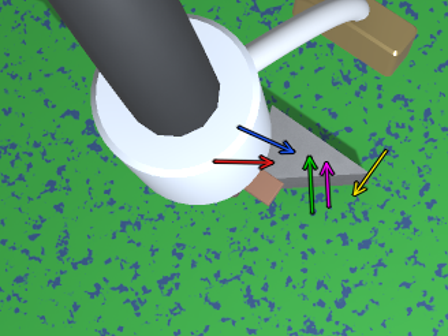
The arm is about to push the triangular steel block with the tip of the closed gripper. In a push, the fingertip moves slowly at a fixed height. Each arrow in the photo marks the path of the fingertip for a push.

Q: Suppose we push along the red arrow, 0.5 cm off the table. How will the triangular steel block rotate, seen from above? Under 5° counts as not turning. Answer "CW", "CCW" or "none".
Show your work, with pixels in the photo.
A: The push goes from [214, 161] to [271, 162].
In the photo, it goes mostly right.
The center of mass is at [298, 158]. Projected to the push's height, it's at [299, 163].
The push's line passes through the center of mass.
Pushing right, through the center of mass, slides it with almost no turn.
Answer: none
